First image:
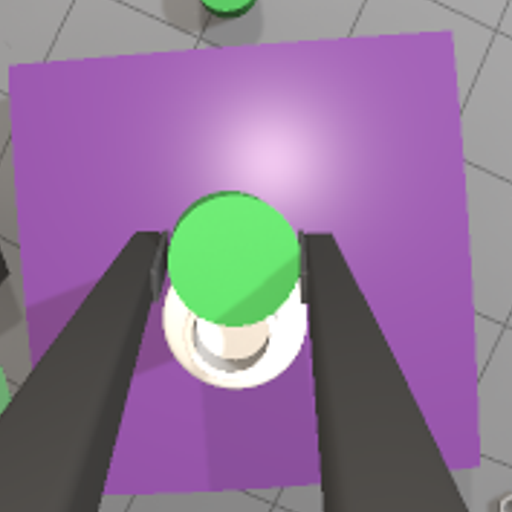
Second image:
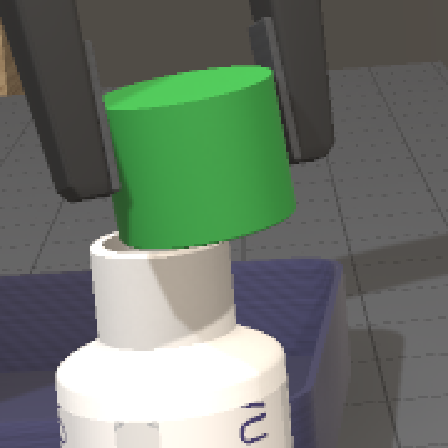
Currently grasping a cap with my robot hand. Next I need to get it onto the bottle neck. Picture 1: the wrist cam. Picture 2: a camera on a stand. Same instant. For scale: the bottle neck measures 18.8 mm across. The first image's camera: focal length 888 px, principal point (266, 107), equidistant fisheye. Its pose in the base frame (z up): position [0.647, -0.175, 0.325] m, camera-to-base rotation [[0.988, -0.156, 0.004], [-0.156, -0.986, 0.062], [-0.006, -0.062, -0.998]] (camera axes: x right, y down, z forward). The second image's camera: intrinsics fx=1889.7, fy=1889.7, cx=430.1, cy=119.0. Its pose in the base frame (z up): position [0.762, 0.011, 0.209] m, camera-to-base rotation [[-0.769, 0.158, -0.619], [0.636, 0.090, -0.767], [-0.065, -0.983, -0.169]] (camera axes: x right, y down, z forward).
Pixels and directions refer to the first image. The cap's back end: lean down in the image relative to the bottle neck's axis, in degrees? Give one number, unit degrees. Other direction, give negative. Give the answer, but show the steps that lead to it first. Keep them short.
Leading end at (229, 249)
10 mm back along its center line: (232, 256)
If it were straight, that would be at (226, 255)
The difference has a component of 0.9 px down in the image
At about 5.53 px/mm, that's 0.9 / 5.53 = 0.2 mm
Its back end leans asin(0.2 / 10) = 1° that way, so its leading end points up in the image
=> 1
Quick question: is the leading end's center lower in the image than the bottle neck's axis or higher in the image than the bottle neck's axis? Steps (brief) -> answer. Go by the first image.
Leading end at (229, 249), bottle neck at (230, 335)
Gap along the axis ≈ 5.1 mm
Pushed straight on, it lands at (230, 247)
Its miss has a component of 88.0 px up in the image
Scale that way ≈ 5.0 px/mm
Offset = 88.0 / 5.0 = 17.6 mm
=> Higher
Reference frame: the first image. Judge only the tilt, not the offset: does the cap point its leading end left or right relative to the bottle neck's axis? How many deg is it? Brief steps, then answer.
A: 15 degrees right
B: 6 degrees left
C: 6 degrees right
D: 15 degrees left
Leading end at (229, 249)
10 mm back along its center line: (232, 256)
If it were straight, that would be at (226, 255)
The difference has a component of 5.4 px right
At about 5.58 px/mm, that's 5.4 / 5.58 = 1.0 mm
Its back end leans asin(1.0 / 10) = 6° that way, so its leading end points left
=> B
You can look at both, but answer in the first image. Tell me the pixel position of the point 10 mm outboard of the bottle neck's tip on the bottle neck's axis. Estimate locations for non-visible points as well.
(228, 345)
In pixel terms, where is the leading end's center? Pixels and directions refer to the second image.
(208, 223)
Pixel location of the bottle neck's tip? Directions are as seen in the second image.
(159, 239)
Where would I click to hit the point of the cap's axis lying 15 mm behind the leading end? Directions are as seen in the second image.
(187, 109)
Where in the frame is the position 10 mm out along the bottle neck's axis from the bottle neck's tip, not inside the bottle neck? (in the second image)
(152, 167)
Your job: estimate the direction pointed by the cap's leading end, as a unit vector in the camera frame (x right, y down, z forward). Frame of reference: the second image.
[0.16, 0.97, 0.20]
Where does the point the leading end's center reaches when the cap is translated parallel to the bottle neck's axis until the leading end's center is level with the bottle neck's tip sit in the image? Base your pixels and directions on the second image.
(212, 262)
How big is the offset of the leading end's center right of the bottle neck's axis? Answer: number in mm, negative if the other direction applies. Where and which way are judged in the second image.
6.6
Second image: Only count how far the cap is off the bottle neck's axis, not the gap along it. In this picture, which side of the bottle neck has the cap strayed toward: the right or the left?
It has strayed toward the right.
